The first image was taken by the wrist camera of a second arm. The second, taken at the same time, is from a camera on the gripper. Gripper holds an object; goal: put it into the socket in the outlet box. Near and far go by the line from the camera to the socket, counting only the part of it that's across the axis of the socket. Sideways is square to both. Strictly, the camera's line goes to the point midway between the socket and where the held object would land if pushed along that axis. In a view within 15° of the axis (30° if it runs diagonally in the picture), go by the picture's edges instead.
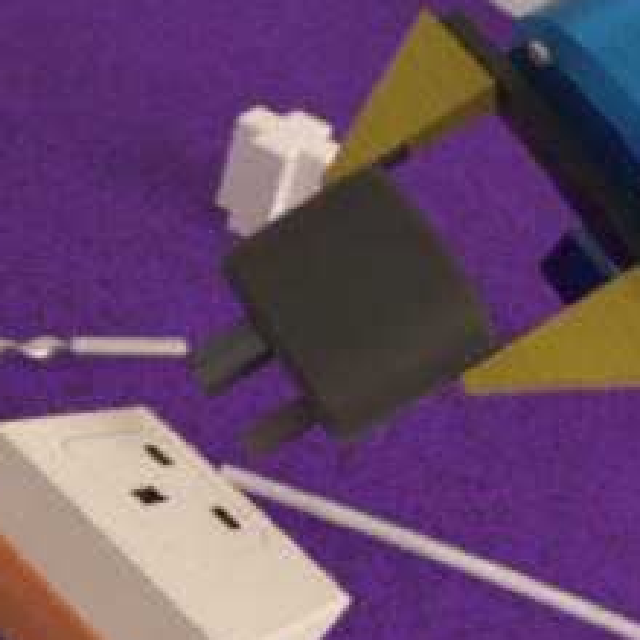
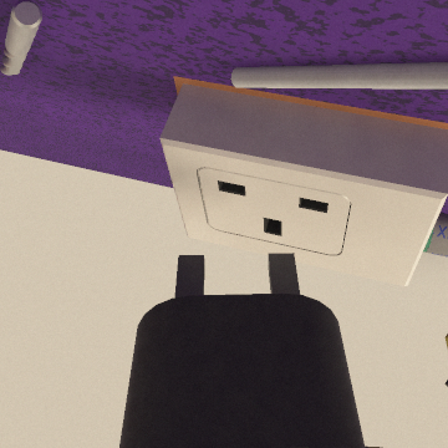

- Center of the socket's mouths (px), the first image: (168, 491)
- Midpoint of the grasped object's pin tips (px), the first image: (209, 396)
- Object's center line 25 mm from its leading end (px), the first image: (309, 333)
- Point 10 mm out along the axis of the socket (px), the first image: (191, 455)
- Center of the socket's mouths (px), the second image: (272, 214)
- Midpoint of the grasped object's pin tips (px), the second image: (236, 286)
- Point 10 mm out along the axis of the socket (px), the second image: (263, 246)
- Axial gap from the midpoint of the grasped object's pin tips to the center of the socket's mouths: 22.8 mm
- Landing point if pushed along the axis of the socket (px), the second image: (258, 210)
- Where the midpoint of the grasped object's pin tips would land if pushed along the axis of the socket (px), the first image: (157, 479)

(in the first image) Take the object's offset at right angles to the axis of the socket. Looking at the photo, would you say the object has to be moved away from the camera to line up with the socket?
No

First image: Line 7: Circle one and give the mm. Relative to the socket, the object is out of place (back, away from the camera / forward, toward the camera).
Back, away from the camera, 2.0 mm

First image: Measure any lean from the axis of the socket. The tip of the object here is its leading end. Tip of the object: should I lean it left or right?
Right.

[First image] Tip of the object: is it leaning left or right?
Left.

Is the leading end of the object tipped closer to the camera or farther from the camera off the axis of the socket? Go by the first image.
Closer

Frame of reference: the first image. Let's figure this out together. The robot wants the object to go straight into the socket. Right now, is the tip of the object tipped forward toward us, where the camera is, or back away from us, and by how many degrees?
Forward toward us, 15 degrees.
